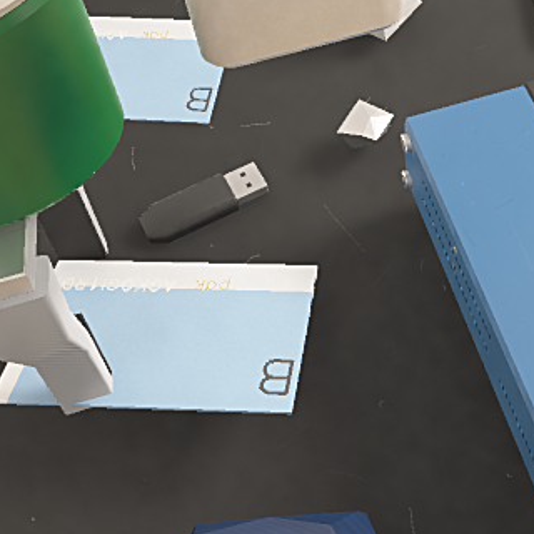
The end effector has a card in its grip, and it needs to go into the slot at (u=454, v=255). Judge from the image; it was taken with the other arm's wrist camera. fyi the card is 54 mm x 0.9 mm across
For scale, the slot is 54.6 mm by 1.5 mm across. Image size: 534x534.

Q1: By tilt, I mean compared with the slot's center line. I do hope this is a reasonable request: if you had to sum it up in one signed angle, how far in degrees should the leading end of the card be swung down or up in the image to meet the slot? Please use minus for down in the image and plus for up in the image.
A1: +18.2°
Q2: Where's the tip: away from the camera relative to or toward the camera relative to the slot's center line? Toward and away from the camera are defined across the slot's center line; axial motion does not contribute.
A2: away
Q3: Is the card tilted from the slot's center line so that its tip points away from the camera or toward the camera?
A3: toward
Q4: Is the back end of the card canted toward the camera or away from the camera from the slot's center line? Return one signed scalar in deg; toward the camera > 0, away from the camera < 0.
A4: -11.5
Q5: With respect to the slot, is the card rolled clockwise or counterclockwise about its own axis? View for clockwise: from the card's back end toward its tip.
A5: counterclockwise
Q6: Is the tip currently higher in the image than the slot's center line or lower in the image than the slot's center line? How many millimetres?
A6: lower, 9.0 mm
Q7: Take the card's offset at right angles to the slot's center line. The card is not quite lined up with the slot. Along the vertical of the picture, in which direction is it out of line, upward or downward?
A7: Downward
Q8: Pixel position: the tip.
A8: (305, 334)
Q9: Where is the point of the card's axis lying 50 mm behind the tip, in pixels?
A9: (141, 329)
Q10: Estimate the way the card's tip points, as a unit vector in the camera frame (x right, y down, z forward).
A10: [1.00, 0.01, -0.09]
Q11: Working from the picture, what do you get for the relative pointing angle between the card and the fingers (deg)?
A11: 86.6°
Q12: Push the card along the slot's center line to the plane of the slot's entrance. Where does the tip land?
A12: (454, 287)
